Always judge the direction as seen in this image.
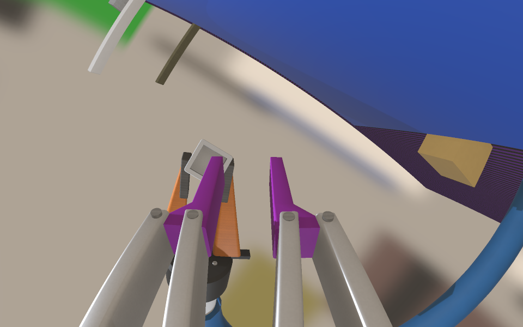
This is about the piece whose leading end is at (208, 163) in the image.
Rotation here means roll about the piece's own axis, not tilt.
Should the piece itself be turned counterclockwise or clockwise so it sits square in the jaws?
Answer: Counterclockwise
